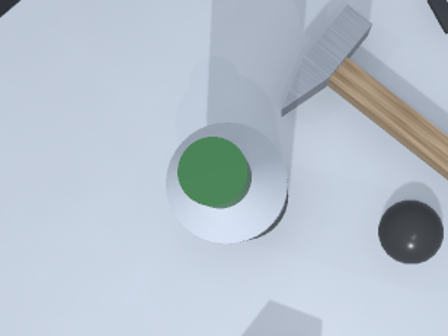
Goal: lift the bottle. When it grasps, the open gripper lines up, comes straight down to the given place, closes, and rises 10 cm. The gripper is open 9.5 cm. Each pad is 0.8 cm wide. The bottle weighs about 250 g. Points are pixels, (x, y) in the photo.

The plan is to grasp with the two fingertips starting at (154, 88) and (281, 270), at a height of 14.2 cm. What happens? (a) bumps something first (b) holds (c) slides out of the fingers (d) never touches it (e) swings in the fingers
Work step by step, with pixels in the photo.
Way in: clear.
The fingers overlap it by 1.3 cm from their tips.
Width at the pads: 2.7 cm
Once gripped, the pads press on it head-on.
Weight: about 250 g
Center of mass: (236, 189), 0.1 cm horizontally from the middle of where it's gripped
The pads can hold that.
Answer: b
